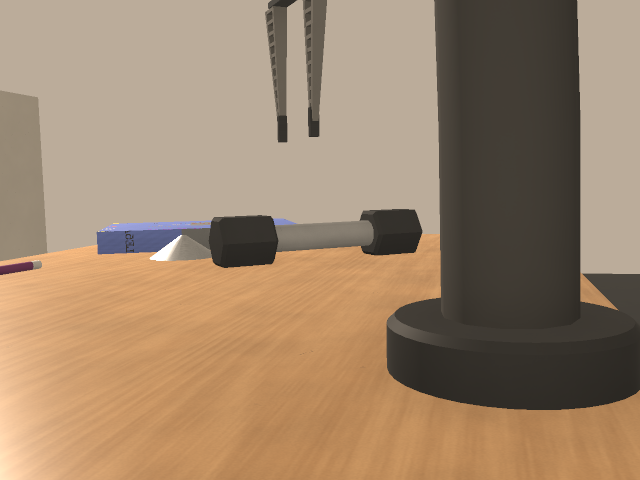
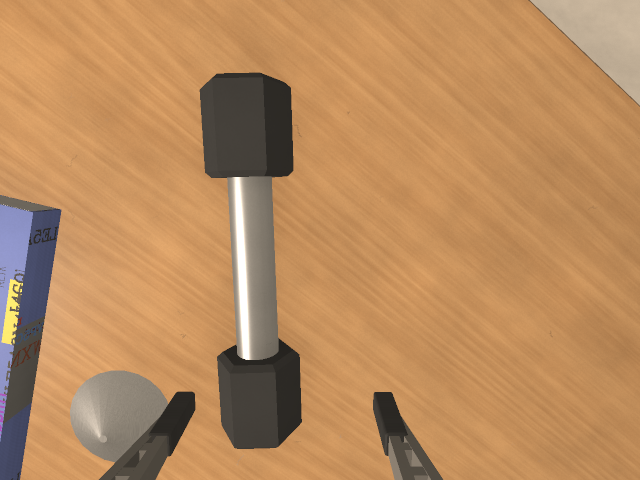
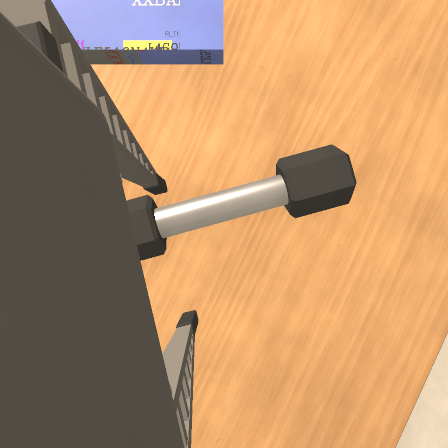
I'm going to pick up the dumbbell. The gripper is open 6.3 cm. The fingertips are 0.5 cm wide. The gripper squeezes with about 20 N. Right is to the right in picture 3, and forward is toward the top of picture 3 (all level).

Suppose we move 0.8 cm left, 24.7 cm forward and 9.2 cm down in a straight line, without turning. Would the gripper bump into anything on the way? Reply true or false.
true
